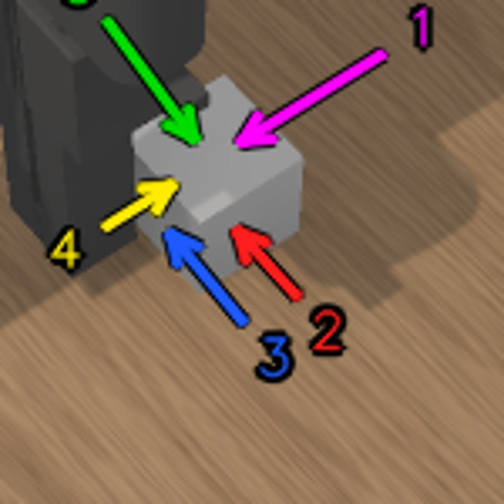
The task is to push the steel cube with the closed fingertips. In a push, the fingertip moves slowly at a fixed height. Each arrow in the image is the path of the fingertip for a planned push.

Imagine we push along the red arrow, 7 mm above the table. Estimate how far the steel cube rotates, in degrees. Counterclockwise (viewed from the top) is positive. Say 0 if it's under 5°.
0
